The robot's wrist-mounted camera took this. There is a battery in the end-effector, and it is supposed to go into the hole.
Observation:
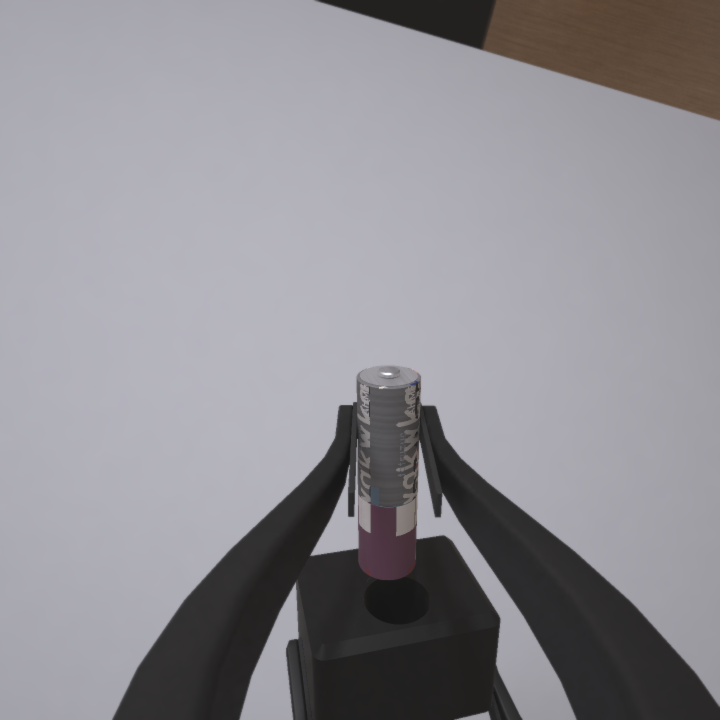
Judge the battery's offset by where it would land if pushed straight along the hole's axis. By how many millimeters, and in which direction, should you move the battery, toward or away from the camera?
2.0 mm toward the camera
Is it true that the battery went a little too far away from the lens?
Yes
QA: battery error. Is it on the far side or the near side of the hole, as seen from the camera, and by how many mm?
Far side, 2.0 mm
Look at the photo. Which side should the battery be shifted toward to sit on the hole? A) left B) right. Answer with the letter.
B
